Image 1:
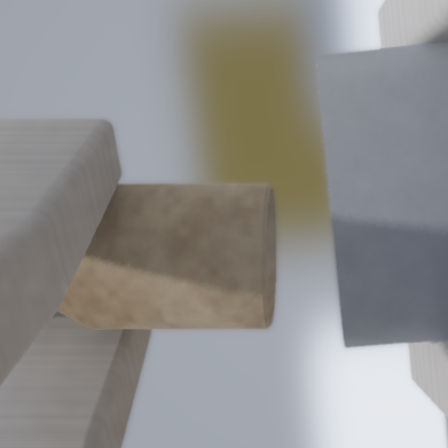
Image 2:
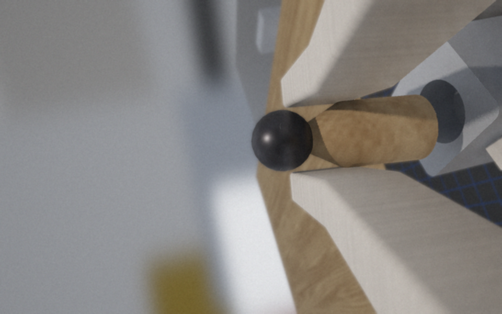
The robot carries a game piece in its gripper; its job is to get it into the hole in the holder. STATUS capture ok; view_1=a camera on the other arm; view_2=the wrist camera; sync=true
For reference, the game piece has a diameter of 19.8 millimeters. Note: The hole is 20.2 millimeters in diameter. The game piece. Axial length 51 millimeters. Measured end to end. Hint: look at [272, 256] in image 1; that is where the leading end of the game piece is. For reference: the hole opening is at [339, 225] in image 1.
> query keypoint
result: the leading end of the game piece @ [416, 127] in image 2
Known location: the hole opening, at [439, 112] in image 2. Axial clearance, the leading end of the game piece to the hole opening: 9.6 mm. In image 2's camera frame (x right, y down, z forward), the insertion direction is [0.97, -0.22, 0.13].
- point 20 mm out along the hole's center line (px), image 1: [194, 239]
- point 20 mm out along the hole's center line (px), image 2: [380, 125]
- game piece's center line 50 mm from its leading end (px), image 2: [255, 143]
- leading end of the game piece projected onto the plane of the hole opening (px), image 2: [444, 120]
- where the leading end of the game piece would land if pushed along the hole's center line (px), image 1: [341, 249]
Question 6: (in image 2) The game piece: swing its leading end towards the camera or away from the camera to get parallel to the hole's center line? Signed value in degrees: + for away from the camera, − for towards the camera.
-0.4
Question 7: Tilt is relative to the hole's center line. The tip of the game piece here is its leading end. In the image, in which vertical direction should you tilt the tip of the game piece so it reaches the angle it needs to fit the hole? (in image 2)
Up
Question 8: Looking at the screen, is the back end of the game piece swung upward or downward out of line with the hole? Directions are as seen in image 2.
upward
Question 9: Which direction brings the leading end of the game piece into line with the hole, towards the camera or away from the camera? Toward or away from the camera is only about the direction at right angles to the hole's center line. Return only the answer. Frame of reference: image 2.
away
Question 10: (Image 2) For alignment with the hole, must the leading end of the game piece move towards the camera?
no
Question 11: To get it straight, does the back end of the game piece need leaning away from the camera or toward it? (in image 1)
Away from the camera
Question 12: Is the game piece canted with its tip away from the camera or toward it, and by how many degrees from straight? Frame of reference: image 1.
Tip away from the camera, 3.8°
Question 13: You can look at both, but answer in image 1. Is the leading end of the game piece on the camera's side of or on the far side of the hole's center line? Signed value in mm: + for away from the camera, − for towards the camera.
0
